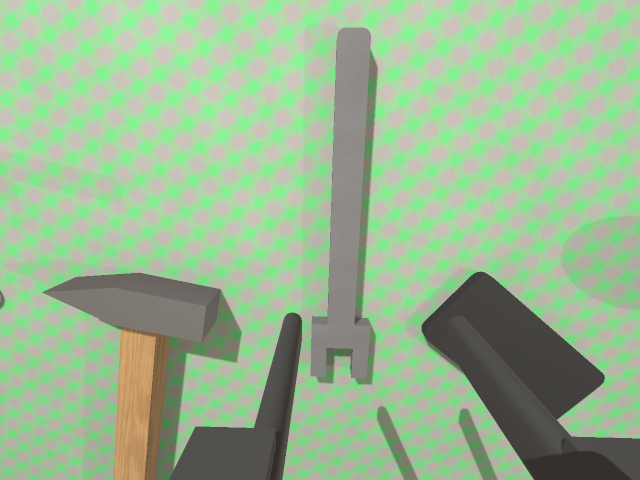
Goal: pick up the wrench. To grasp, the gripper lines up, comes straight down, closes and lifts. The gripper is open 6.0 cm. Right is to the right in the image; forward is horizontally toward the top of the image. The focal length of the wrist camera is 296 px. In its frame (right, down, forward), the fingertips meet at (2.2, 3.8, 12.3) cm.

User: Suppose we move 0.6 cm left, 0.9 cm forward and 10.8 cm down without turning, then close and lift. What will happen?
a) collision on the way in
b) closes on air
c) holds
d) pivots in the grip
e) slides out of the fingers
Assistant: c

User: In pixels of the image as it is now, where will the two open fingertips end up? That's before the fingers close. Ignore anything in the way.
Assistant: (305, 243) and (383, 244)

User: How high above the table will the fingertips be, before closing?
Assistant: 0.3 cm

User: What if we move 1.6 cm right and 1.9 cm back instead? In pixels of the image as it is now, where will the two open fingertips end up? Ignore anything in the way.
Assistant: (338, 369) and (478, 373)

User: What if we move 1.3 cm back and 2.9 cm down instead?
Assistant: (306, 322) and (421, 324)

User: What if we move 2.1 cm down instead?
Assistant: (305, 306) and (429, 308)

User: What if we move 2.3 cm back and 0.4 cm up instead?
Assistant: (302, 382) and (444, 385)
